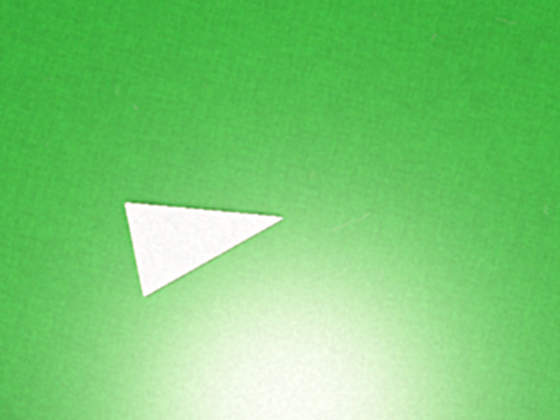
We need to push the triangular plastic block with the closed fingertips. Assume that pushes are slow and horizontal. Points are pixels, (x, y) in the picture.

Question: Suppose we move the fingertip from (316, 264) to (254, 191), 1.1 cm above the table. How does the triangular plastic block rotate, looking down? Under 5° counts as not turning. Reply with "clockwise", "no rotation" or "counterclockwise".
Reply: counterclockwise
